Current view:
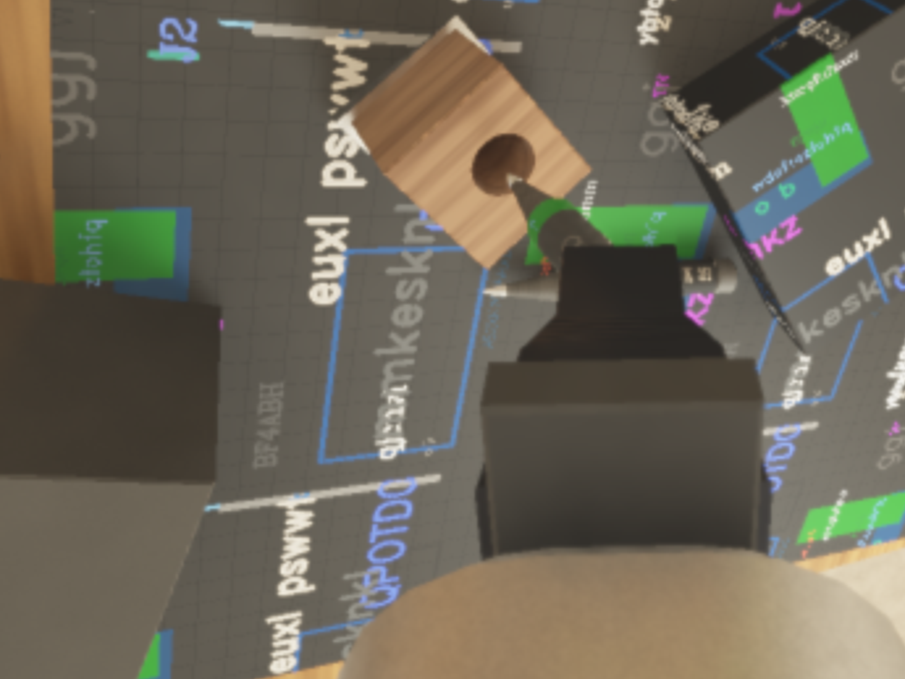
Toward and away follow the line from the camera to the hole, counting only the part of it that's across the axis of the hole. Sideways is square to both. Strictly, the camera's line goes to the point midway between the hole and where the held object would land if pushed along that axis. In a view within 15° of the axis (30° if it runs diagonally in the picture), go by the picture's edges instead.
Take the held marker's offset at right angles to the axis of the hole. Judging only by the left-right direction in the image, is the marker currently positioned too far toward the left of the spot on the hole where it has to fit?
Yes
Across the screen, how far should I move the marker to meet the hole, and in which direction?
1.0 mm to the right
